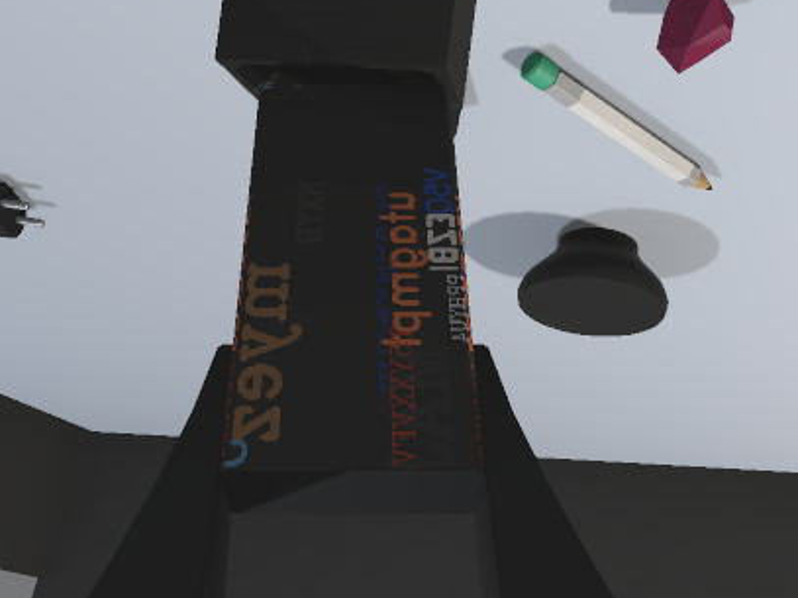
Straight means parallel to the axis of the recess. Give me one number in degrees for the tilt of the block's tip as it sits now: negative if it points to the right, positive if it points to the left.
+4°
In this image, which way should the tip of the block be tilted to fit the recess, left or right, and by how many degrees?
Right, 4 degrees
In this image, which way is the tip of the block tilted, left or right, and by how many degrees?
Left, 4 degrees
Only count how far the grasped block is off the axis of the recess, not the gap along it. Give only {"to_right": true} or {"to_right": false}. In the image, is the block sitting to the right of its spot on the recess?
{"to_right": true}
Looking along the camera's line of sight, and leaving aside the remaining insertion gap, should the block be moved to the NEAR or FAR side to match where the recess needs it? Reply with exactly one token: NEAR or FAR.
FAR
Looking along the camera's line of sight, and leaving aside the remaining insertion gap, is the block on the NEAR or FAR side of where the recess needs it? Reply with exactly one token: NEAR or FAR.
NEAR
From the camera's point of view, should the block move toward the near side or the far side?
Toward the far side.
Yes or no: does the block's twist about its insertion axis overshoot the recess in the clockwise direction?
Yes
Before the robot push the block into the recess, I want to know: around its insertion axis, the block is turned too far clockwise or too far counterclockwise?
Too far clockwise
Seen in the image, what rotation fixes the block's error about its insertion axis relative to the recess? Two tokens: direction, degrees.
anticlockwise 12
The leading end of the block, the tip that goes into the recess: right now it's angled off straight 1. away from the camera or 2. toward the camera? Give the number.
1
